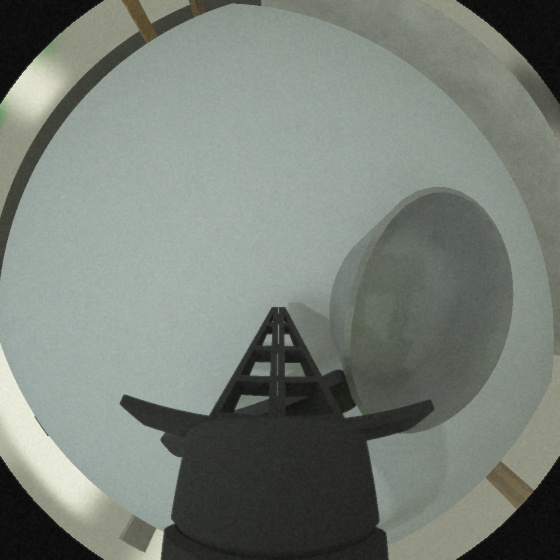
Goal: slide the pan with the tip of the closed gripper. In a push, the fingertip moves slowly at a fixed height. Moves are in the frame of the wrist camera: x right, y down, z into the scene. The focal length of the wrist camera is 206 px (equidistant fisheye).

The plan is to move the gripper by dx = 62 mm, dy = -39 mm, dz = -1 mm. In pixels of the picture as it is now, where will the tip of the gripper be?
(367, 251)

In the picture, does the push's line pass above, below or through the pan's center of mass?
Above it

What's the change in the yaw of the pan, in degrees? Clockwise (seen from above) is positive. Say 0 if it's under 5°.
19

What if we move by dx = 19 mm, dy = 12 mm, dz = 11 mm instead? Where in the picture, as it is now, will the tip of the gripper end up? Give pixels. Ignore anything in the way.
(304, 324)

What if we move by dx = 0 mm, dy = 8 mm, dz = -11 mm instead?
(278, 323)
